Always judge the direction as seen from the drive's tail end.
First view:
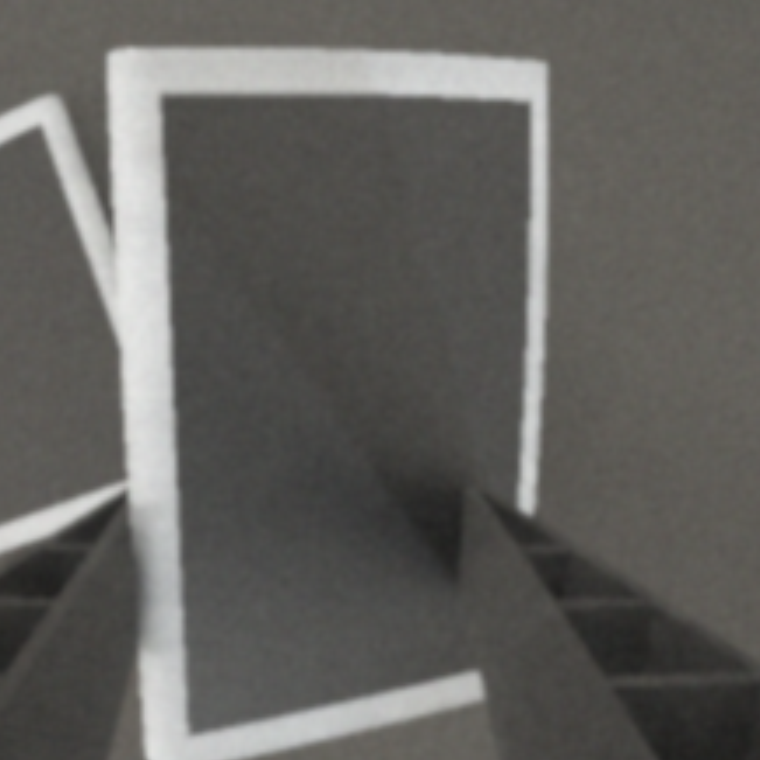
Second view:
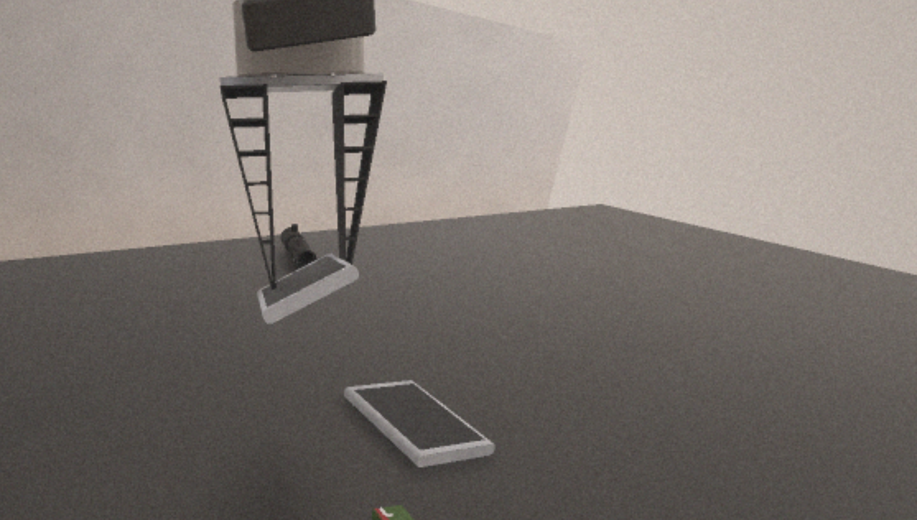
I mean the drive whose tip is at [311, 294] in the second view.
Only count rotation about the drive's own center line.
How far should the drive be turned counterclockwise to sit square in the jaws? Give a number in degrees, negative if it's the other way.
+24
